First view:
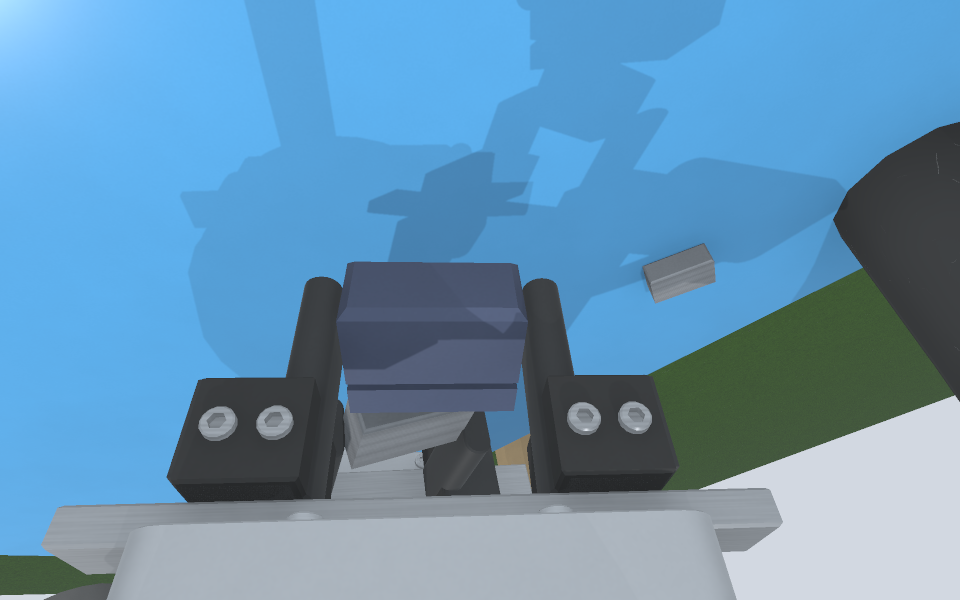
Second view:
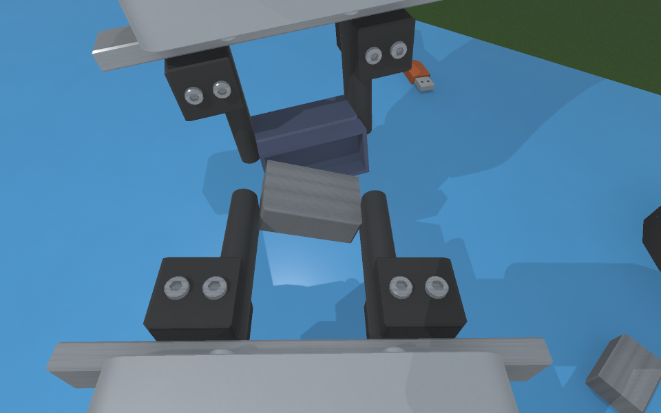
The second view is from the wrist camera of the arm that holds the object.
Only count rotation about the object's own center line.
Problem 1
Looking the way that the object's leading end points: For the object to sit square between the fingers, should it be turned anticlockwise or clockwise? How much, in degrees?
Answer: 14° anticlockwise
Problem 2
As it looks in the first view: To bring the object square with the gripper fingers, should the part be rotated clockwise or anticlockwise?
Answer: clockwise
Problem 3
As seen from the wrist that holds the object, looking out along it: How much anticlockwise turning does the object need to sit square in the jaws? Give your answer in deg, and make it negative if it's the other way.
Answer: 14
